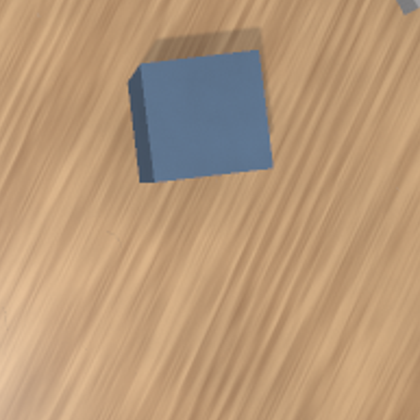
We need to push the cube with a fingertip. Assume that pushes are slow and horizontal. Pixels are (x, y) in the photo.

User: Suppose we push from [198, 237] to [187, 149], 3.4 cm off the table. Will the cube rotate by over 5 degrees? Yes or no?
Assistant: Yes
